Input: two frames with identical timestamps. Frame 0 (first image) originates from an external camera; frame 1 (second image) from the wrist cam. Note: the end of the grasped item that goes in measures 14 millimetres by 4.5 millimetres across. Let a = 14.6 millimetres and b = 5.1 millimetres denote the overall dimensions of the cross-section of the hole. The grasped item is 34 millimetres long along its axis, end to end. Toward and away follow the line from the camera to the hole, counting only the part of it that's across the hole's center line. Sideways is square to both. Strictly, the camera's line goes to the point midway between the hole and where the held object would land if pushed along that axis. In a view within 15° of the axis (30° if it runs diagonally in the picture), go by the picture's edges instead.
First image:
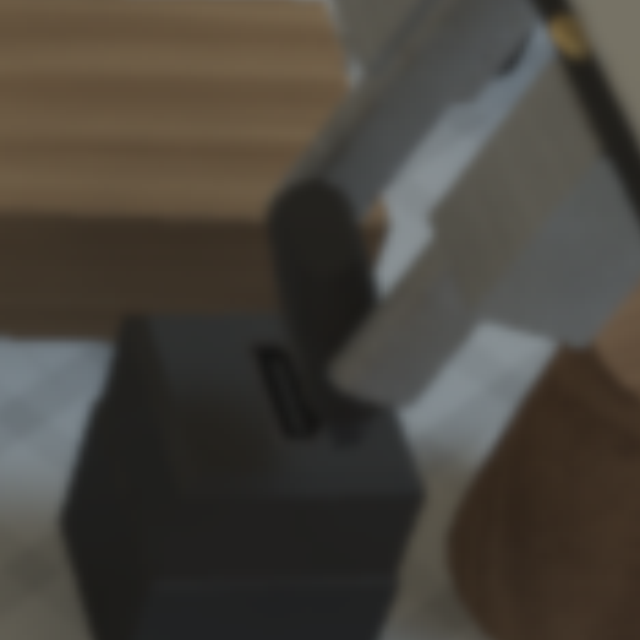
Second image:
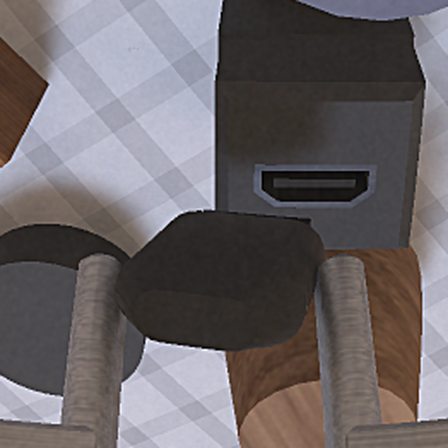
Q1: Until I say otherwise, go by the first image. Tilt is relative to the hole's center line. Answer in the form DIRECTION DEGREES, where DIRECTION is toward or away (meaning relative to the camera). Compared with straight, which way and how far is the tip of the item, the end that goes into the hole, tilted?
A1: away 18

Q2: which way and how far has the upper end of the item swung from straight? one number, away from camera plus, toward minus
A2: -18°

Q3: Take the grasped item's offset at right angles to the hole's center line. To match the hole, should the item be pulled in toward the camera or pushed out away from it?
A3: Pushed out

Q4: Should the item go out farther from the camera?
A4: Yes

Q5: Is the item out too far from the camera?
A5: No

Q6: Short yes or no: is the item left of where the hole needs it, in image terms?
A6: No

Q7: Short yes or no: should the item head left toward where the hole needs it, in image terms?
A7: Yes

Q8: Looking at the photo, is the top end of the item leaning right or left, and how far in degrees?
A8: Left, 13°

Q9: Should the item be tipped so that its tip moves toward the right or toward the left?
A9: Its tip should move toward the left.

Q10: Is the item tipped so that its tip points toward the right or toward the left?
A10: Its tip points toward the right.
